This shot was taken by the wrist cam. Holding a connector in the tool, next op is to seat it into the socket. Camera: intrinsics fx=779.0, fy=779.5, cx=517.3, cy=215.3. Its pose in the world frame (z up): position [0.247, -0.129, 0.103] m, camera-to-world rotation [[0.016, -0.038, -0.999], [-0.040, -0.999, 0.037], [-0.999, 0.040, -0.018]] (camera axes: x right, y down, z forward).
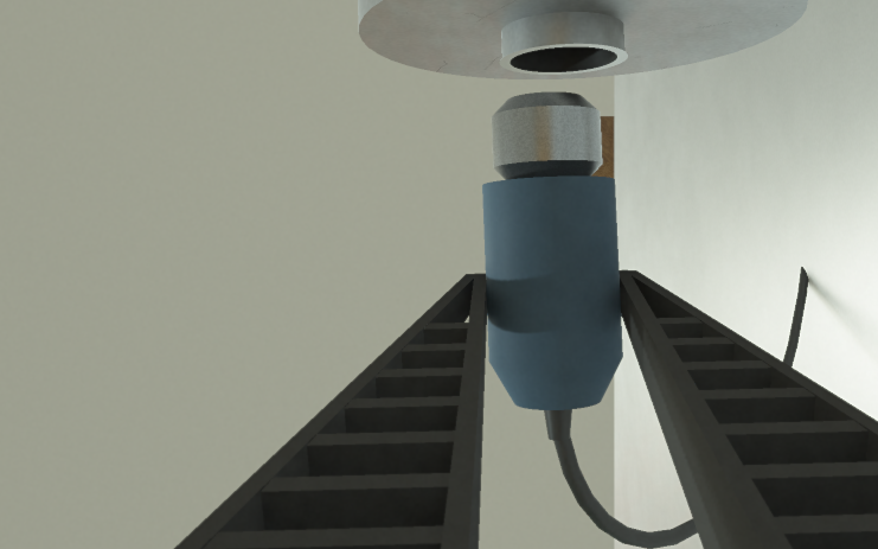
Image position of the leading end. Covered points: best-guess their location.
(544, 99)
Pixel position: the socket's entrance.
(563, 60)
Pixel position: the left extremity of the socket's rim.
(510, 63)
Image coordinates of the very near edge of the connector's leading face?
(544, 92)
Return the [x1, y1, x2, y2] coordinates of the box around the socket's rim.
[510, 46, 617, 72]
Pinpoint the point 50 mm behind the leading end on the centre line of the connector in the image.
(557, 400)
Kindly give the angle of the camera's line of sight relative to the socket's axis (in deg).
77°
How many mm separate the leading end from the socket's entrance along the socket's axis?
8 mm
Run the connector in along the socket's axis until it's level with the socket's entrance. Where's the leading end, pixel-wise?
(542, 53)
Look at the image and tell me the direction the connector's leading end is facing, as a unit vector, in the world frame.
[-0.01, 1.00, 0.00]
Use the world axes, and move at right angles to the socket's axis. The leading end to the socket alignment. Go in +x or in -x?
-x
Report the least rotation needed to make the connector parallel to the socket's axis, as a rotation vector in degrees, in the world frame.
[0, 0, 0]
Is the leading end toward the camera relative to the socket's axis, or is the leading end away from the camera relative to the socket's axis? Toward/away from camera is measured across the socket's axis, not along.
toward
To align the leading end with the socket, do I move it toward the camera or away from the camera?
away
